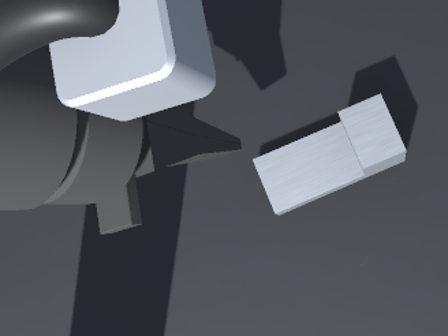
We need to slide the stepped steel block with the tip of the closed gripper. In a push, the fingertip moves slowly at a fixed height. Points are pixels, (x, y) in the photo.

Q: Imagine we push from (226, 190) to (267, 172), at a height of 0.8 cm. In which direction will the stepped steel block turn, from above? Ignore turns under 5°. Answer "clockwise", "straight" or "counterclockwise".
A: straight
